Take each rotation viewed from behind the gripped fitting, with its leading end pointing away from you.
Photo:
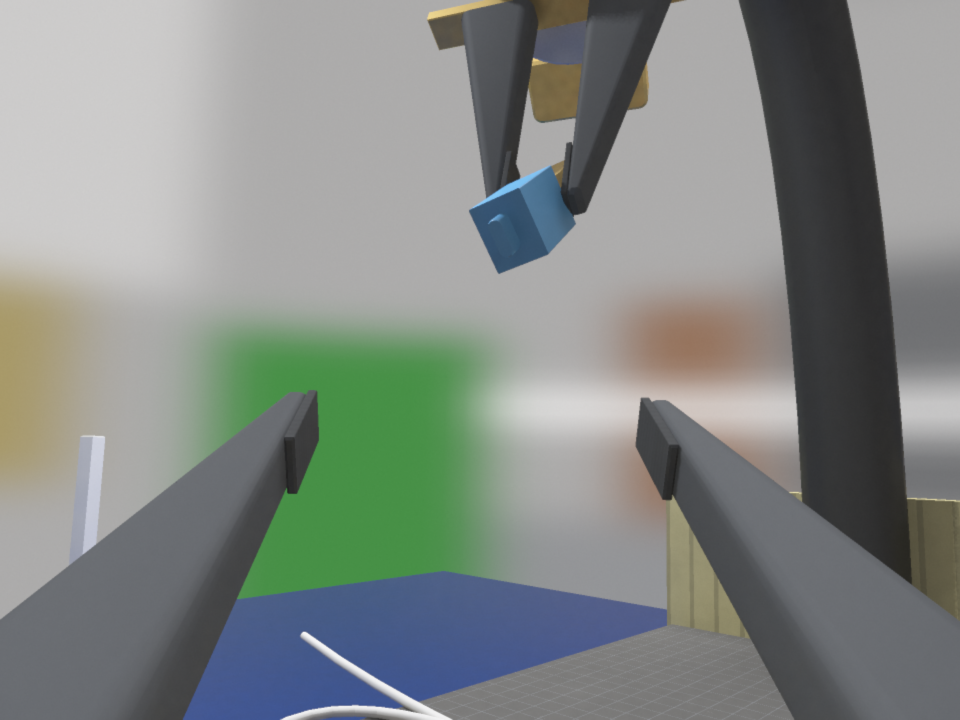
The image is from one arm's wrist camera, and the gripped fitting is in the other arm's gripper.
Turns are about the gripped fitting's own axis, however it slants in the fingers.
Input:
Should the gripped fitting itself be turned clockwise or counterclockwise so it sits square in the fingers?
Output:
Counterclockwise
